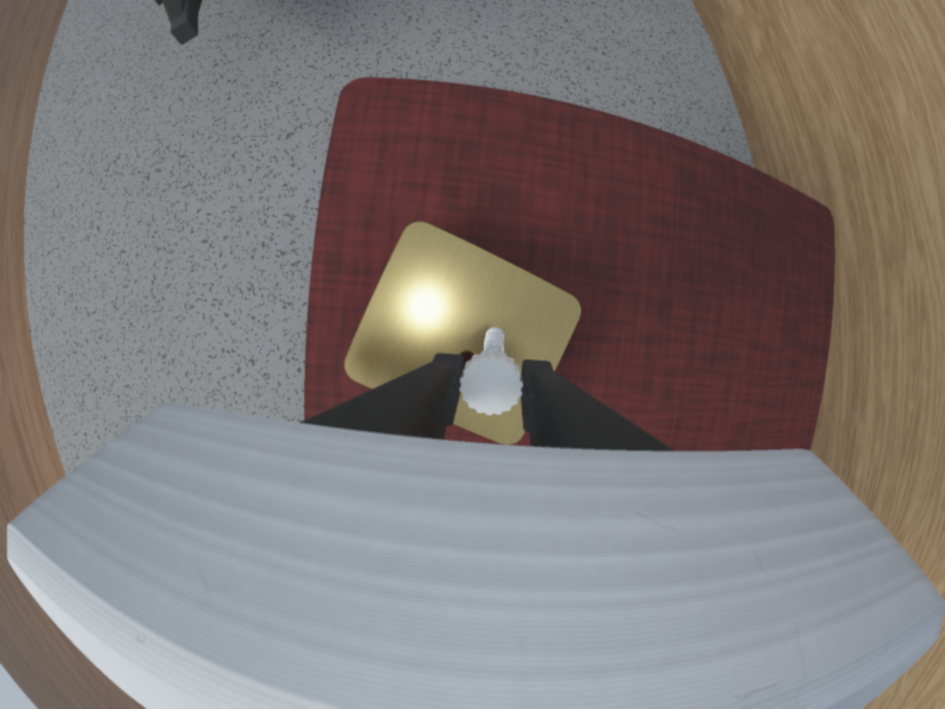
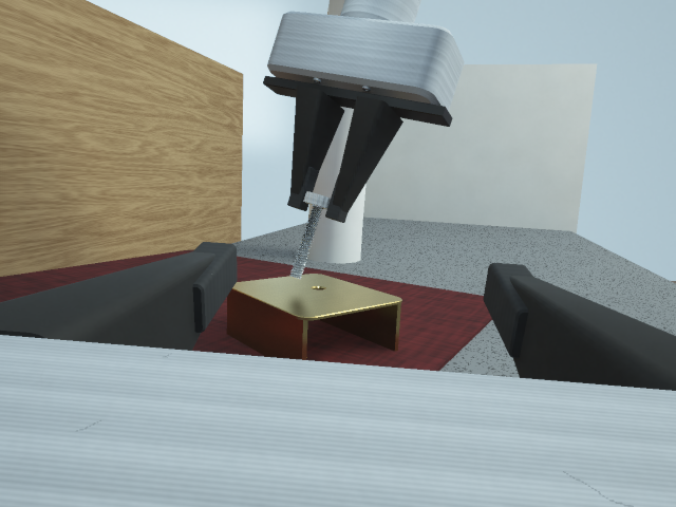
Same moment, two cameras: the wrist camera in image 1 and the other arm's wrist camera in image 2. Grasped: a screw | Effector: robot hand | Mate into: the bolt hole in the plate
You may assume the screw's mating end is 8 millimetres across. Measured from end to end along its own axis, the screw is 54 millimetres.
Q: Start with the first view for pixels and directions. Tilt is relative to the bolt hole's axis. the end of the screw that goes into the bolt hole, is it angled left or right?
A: right
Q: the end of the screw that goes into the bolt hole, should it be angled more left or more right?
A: left
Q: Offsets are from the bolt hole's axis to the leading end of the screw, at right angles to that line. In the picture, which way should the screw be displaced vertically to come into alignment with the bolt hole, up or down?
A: Down
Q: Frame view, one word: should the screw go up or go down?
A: down
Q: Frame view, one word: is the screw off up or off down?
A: up
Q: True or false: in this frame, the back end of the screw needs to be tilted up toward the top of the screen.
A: True
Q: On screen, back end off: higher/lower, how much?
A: Lower, 13°
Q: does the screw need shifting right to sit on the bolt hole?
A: no
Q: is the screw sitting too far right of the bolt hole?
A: yes
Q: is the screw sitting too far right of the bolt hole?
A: yes
